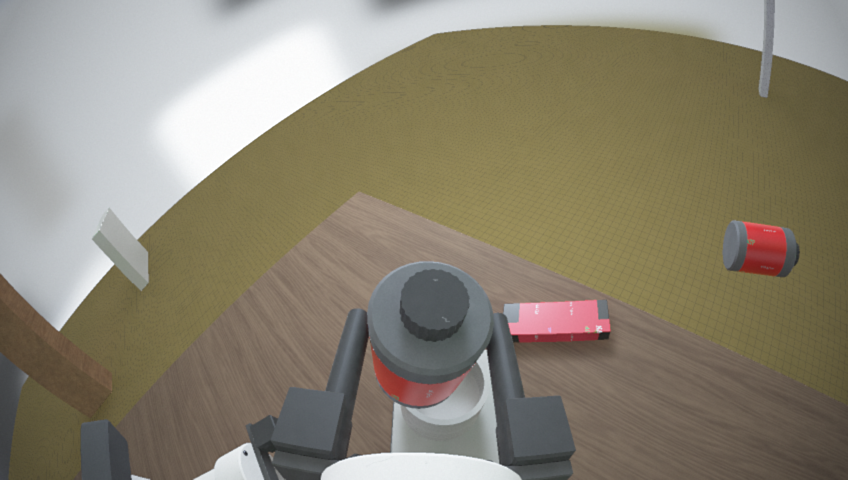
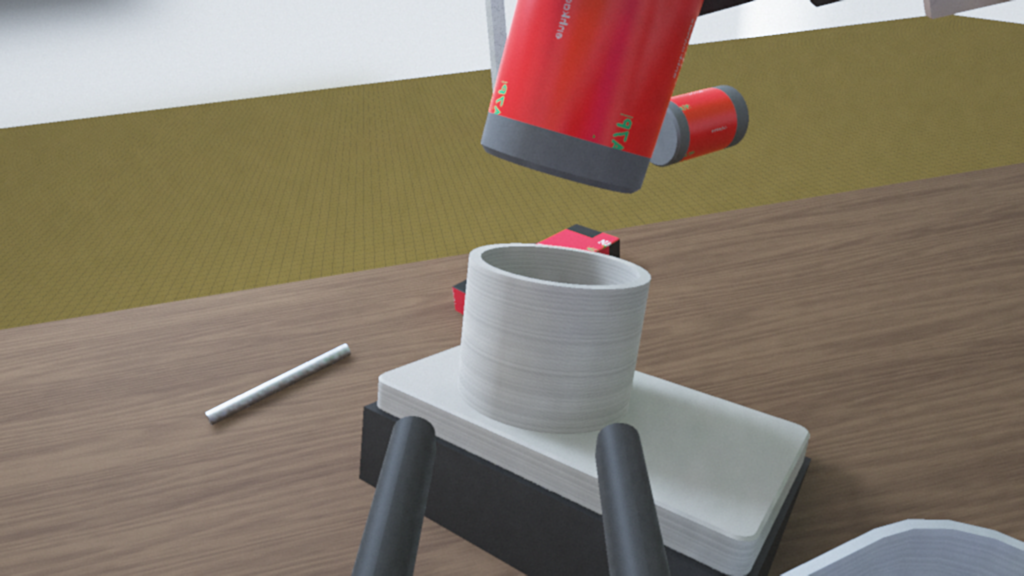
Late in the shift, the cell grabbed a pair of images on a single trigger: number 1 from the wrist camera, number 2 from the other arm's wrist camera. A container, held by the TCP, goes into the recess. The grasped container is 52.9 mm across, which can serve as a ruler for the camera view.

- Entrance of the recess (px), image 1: (443, 381)
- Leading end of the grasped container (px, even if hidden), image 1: (417, 367)
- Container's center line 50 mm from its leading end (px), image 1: (425, 337)
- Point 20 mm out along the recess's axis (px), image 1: (445, 369)
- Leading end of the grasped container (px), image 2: (558, 171)
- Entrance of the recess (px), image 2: (559, 263)
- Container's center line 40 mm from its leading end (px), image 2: (596, 42)
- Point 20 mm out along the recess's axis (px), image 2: (566, 208)
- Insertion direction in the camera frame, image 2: [-0.11, 0.96, 0.26]
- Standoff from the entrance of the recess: 33.9 mm
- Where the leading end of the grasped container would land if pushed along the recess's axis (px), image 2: (545, 273)
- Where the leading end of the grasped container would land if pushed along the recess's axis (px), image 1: (418, 387)
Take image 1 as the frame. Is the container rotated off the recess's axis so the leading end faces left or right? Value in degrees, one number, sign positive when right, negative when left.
-5
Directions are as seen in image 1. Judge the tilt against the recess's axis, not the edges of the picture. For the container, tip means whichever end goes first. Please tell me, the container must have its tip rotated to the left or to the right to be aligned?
To the right.
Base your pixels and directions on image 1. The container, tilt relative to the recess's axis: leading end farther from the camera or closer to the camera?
Farther
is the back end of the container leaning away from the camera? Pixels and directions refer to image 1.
no
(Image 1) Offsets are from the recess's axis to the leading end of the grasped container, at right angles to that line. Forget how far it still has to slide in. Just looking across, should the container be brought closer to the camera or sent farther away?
farther away
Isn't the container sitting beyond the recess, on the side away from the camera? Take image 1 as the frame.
No
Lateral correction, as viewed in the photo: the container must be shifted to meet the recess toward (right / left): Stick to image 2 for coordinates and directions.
Right
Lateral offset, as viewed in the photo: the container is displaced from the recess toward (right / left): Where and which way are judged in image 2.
Left
